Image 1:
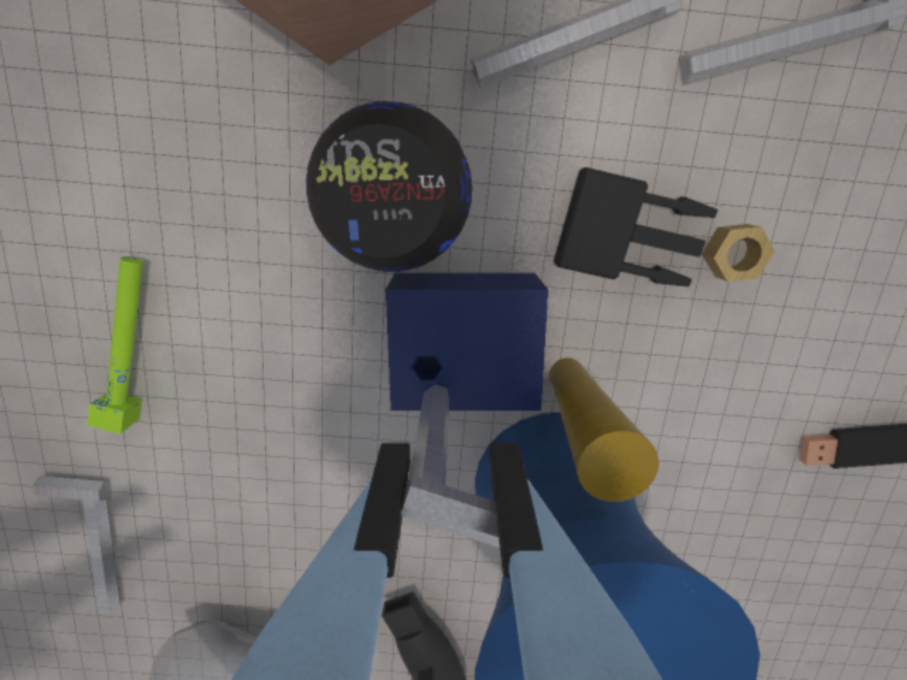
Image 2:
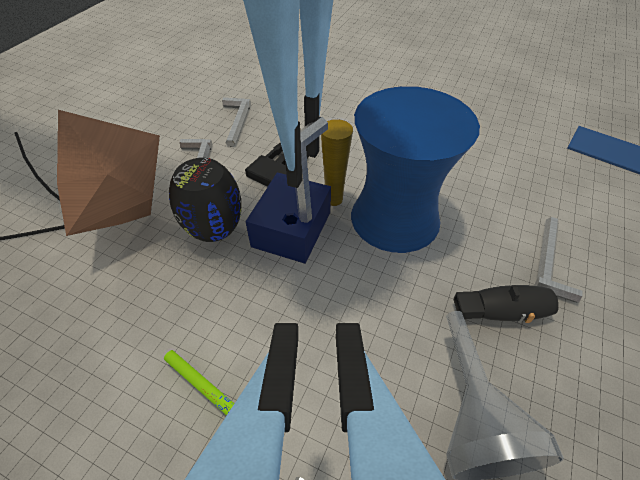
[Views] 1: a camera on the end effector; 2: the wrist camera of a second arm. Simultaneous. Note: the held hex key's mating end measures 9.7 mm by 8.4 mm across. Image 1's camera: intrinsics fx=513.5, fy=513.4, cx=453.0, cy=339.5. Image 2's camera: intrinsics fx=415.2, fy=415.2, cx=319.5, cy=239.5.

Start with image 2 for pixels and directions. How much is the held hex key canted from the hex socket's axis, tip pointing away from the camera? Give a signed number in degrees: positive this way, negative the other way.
-1
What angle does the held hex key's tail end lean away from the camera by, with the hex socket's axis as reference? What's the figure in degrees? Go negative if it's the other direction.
1
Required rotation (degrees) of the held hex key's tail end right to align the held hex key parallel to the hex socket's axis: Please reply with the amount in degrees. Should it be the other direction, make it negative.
3
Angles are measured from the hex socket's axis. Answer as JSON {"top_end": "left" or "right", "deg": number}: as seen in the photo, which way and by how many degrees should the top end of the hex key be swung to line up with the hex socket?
{"top_end": "right", "deg": 3}
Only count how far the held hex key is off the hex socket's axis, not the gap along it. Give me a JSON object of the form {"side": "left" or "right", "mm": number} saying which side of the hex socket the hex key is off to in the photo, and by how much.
{"side": "right", "mm": 10.5}
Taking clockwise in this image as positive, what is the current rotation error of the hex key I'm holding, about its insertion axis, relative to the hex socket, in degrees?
+20°
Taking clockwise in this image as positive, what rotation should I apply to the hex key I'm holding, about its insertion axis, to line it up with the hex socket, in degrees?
-20°
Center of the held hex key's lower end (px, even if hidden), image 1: (436, 396)
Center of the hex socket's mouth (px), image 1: (427, 369)
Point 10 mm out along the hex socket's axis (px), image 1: (425, 380)
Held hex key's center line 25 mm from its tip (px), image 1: (433, 426)
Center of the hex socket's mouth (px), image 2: (290, 218)
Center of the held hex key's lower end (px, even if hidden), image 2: (305, 218)
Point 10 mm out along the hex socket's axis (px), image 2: (290, 208)
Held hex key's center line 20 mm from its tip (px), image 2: (303, 198)
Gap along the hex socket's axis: 0.6 mm
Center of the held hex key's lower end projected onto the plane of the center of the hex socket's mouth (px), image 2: (305, 218)
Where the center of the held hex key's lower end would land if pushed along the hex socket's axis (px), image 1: (437, 395)
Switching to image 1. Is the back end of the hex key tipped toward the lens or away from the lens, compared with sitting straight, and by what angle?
Toward the lens, 3°
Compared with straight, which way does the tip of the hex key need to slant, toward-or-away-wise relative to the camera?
Toward the camera
